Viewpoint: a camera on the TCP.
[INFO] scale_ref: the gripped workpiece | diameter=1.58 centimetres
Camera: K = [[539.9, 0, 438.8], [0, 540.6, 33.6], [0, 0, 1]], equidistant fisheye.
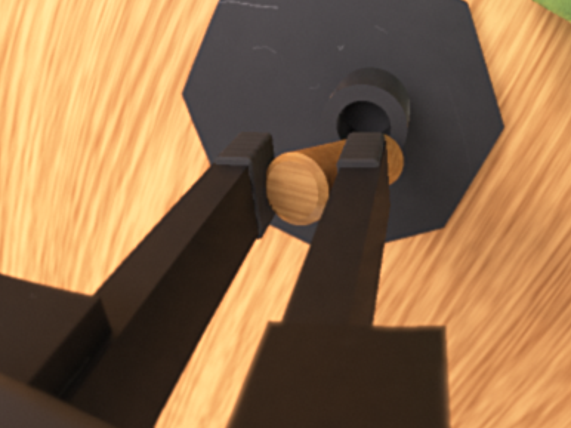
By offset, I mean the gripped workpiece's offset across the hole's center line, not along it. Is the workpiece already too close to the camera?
No
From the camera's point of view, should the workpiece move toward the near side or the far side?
Toward the near side.
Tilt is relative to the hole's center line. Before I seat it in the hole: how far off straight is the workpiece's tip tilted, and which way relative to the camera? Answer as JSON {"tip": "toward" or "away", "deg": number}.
{"tip": "away", "deg": 9}
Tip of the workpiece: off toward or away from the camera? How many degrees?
Away, 9°
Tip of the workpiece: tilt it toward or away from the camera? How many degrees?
Toward, 9°
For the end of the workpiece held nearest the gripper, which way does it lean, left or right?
left
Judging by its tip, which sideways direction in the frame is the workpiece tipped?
Right
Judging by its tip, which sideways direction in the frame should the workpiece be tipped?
Left
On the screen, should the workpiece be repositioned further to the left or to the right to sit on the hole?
It should be repositioned further to the left.
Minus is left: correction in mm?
-7.2 mm
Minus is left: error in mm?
7.2 mm
